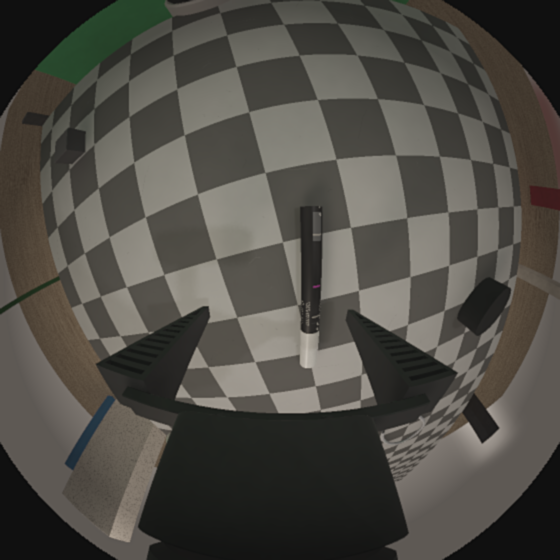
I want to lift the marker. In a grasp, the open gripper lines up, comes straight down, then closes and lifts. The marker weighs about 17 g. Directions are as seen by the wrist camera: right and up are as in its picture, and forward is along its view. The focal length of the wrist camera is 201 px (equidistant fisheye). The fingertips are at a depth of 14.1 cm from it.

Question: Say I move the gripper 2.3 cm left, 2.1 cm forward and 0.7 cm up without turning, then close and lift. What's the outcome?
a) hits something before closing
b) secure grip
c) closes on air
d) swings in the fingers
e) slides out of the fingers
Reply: a

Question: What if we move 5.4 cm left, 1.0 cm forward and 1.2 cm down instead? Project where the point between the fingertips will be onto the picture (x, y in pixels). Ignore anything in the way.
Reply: [210, 326]

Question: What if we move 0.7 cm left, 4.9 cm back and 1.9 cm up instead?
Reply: [262, 291]

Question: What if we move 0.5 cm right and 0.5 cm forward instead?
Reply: [285, 313]
